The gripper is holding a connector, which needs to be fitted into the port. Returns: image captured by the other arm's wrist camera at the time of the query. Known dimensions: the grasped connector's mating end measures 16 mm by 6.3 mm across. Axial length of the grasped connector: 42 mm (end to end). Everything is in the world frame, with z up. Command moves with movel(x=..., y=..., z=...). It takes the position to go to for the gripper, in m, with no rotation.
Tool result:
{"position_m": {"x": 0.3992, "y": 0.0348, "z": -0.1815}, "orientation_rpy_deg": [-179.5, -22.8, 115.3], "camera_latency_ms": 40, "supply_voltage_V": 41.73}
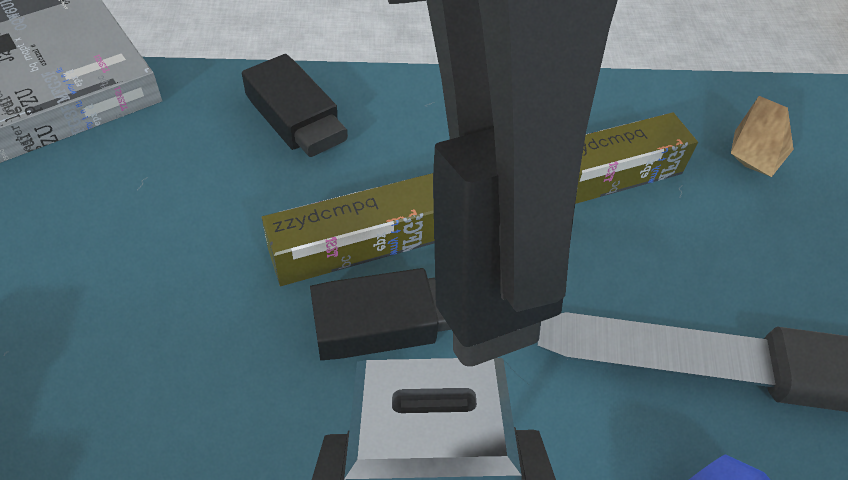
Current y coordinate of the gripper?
0.0348 m

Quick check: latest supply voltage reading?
41.73 V

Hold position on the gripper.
movel(x=0.3992, y=0.0348, z=-0.1815)
